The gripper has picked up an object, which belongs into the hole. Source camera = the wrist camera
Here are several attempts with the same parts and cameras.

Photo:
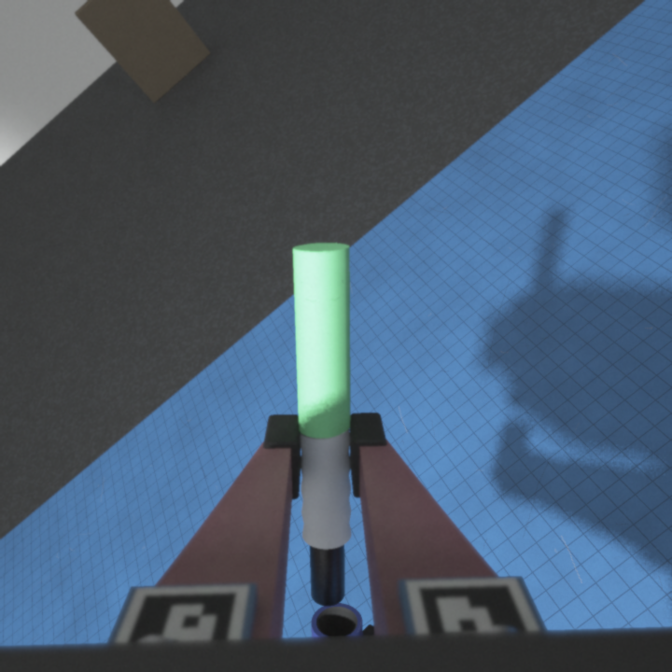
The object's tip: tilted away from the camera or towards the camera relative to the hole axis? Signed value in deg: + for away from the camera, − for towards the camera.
-1.9

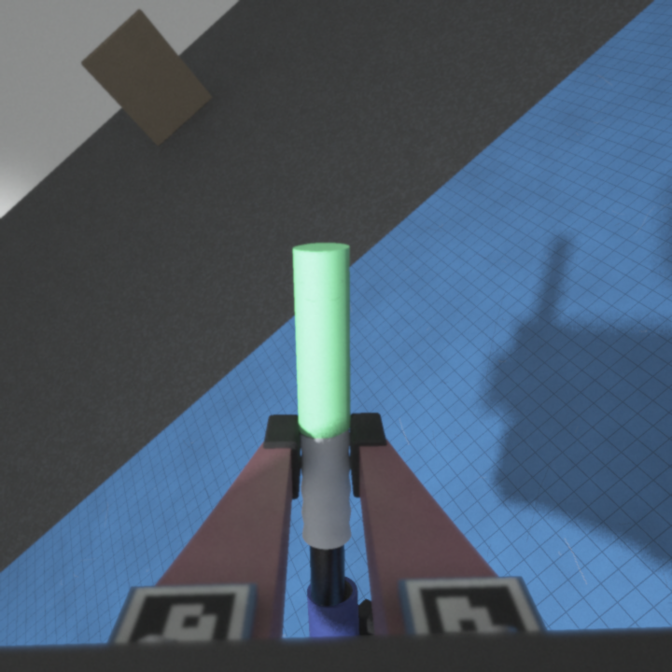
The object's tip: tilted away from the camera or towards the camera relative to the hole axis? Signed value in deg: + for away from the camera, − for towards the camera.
1.5

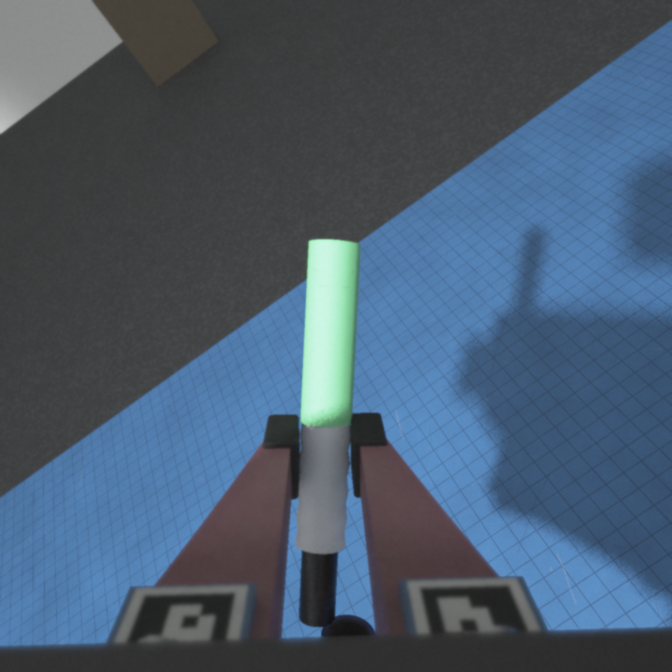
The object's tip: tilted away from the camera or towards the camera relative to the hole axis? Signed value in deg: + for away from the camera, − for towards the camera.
-16.6

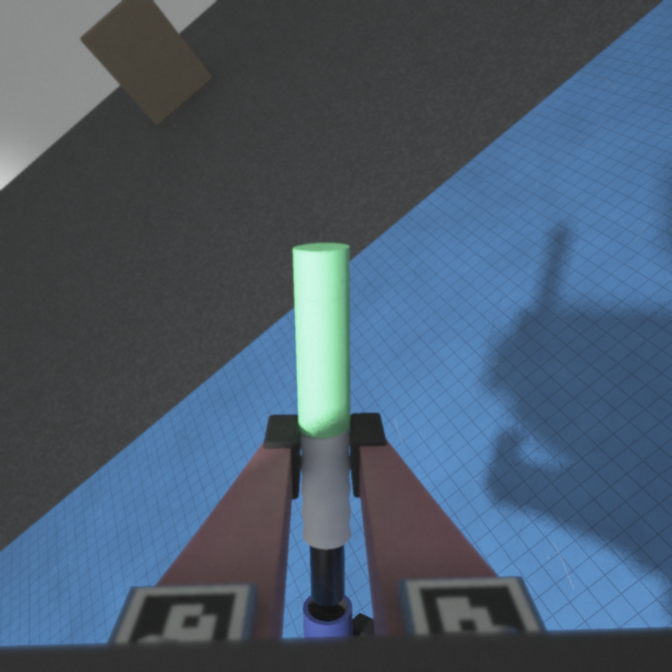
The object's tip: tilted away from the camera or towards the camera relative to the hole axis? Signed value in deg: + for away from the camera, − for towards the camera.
0.0
